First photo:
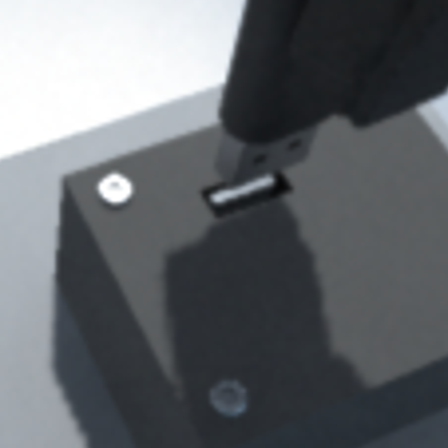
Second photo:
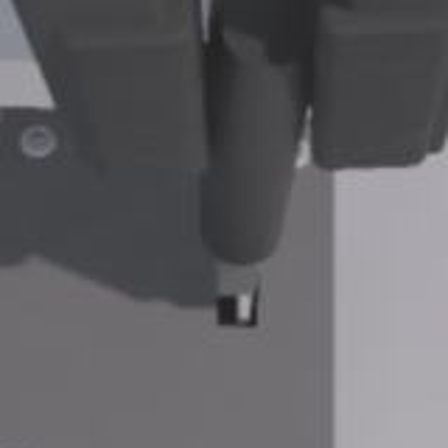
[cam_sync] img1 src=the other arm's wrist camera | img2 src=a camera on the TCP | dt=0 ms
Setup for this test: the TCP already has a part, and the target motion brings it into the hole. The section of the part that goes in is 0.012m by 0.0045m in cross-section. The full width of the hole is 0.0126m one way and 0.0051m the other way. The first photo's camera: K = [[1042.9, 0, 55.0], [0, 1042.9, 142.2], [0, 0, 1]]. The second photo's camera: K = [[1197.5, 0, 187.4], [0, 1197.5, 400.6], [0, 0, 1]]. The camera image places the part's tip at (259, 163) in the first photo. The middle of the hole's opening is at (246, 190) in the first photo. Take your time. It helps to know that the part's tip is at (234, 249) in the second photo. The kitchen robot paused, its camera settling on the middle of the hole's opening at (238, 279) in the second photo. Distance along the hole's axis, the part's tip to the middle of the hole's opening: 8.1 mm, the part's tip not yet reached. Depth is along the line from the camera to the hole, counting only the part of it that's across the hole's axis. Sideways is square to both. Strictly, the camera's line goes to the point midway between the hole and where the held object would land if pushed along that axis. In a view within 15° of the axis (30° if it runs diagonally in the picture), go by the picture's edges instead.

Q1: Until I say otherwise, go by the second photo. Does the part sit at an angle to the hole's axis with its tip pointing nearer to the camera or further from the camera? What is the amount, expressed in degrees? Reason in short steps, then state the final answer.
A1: If it were straight, the part would be seen about 24° from end-on
It's seen about 26° from end-on
Its rear end leans 26 - 24 = 2° further from the camera, so its tip points nearer to the camera
=> nearer, 2°

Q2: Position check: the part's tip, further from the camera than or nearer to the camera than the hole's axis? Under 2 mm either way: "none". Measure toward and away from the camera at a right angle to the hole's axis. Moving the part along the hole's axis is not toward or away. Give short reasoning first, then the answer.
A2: The second photo: tip at (234, 249), hole at (238, 279)
The first photo: tip at (259, 163), hole at (246, 190)
Let g be the gap along the axis, d the offset away from the second photo's camera, and s the offset to the right in the second photo
s ≈ -1.0 mm
In the second photo it looks 3.4 mm out along the axis: 0.39 g + 0.92 d + 0.01 s = 3.4
In the first photo it looks 3.9 mm out along the axis: 0.58 g - 0.52 d + 0.63 s = 3.9
Solving: g = 8.1 mm, d = 0.3 mm
=> none

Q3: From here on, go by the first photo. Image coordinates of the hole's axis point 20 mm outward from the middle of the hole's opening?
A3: (277, 103)

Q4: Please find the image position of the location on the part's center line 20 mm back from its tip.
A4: (290, 68)

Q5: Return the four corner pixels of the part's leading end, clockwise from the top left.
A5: (212, 167), (288, 136), (306, 160), (230, 192)

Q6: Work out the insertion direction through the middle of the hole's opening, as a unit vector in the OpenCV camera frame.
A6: [-0.04, 0.58, 0.81]

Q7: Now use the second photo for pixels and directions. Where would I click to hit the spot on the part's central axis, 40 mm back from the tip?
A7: (259, 48)

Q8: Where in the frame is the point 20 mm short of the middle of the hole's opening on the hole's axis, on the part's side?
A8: (248, 207)

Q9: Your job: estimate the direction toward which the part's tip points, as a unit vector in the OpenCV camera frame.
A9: [-0.02, 0.31, 0.95]

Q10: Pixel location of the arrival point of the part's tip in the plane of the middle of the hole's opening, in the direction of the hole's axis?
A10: (230, 276)

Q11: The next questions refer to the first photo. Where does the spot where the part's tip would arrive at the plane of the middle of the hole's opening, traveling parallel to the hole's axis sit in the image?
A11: (248, 196)

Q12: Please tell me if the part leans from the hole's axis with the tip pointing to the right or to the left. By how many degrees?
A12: right, 1°
